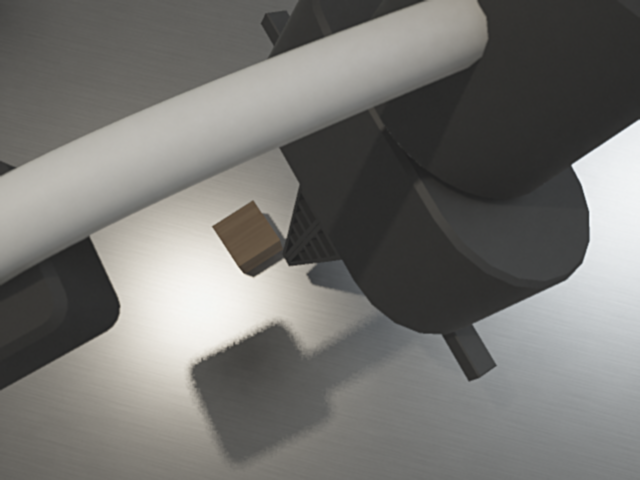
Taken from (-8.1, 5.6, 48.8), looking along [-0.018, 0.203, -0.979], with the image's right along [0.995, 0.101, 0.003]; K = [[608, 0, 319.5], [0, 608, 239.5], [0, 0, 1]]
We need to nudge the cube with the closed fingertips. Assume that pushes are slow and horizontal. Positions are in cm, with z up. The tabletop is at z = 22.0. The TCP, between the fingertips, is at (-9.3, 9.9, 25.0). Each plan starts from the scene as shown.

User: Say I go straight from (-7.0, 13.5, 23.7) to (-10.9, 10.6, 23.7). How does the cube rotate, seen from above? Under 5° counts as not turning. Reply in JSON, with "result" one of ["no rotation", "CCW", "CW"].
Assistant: {"result": "CW"}

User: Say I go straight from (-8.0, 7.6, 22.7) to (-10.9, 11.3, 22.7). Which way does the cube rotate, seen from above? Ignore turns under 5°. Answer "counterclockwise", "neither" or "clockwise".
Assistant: counterclockwise

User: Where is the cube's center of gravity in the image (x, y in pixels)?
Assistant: (248, 238)

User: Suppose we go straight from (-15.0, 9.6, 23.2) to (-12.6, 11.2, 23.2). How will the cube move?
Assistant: It slides, and turns clockwise by about 35° (seen from above).

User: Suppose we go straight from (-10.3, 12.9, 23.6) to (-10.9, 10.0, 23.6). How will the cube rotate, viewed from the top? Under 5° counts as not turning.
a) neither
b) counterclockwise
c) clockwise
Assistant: c

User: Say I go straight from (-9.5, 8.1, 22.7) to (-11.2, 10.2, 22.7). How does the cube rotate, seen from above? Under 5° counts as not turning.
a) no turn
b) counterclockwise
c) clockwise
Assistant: a
